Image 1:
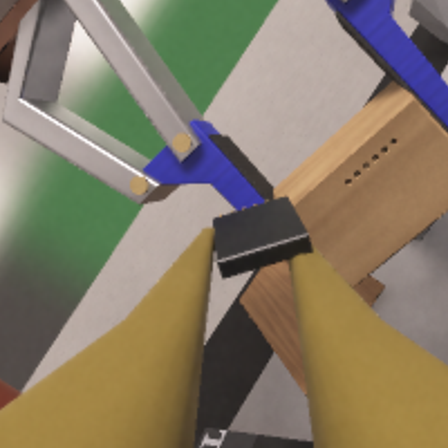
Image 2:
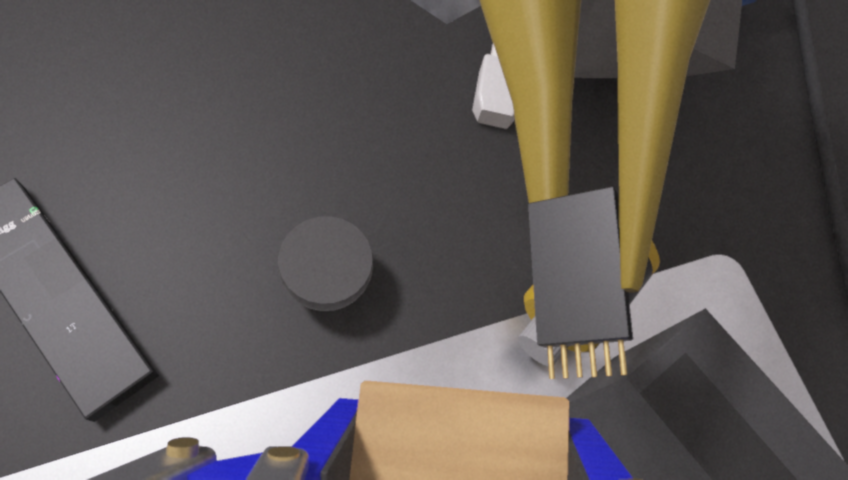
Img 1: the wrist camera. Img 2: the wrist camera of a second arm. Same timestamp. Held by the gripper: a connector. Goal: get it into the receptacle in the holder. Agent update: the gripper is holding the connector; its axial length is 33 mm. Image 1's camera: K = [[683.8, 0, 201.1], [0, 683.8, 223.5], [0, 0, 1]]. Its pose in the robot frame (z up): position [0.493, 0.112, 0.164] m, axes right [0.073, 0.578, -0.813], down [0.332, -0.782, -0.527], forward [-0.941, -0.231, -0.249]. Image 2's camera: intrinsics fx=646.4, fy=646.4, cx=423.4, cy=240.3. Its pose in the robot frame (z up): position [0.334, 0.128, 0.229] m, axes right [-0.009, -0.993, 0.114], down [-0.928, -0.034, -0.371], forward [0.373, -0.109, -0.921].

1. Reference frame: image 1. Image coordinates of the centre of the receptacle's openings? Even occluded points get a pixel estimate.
[371, 162]
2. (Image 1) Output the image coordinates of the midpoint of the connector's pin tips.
[249, 207]
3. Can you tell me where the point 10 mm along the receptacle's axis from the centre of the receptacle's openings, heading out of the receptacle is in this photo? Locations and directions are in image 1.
[379, 175]
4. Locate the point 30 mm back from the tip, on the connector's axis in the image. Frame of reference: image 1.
[263, 251]
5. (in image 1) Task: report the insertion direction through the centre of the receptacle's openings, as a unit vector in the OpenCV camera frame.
[0.06, -0.34, 0.94]
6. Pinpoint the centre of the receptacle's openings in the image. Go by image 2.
[443, 388]
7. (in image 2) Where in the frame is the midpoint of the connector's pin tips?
[587, 376]
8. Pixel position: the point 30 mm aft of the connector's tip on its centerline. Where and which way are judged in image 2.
[573, 213]
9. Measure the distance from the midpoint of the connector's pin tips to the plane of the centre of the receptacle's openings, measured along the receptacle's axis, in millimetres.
3.3 mm
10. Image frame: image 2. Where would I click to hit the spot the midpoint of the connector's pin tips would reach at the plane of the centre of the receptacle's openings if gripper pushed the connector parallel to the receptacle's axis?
[586, 396]
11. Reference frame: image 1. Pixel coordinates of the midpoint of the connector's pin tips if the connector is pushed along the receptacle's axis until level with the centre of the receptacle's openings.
[249, 202]
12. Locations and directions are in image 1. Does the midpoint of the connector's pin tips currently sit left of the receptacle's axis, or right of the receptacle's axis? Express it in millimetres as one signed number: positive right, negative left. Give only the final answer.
-27.4
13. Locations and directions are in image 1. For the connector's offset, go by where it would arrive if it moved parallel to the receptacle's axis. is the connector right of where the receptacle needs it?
no
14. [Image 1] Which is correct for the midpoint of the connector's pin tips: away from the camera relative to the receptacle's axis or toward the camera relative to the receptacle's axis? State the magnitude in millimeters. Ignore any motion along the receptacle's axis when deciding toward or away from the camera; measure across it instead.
Away, 0.7 mm
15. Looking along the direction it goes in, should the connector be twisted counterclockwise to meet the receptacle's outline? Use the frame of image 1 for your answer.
Yes.
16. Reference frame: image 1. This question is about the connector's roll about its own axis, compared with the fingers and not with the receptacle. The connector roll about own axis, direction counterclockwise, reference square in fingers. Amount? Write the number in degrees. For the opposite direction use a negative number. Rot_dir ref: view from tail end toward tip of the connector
+16
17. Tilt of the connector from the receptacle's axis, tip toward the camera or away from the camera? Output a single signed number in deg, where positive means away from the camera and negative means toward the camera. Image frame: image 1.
+2
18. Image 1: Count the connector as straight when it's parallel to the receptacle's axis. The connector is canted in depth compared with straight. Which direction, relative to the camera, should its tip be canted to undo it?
Toward the camera
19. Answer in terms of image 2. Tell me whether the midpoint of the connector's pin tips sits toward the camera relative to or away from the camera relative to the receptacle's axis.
Toward
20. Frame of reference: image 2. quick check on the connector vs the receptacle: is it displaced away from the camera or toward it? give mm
toward the camera, 9.6 mm
